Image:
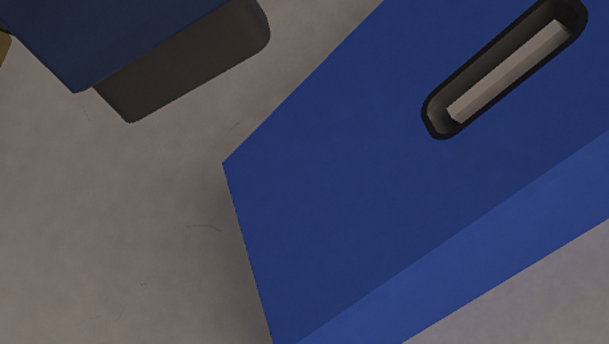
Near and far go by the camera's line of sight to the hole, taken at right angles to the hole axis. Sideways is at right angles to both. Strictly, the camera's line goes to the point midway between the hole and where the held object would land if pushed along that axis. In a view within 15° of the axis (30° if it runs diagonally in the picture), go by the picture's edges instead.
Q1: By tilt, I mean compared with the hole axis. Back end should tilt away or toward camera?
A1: away
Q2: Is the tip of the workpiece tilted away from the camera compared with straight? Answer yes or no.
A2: yes
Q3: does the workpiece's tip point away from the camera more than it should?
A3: yes
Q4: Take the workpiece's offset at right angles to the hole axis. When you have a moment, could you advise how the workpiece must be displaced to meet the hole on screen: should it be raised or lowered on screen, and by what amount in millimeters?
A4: Raised, 18 mm
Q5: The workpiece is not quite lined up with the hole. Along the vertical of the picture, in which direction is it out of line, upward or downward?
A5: Downward
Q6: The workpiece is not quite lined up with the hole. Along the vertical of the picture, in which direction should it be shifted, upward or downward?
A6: Upward
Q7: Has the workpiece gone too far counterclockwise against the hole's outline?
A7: No
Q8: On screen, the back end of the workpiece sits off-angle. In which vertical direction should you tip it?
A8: Down
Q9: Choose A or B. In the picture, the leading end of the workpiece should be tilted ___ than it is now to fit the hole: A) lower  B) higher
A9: B
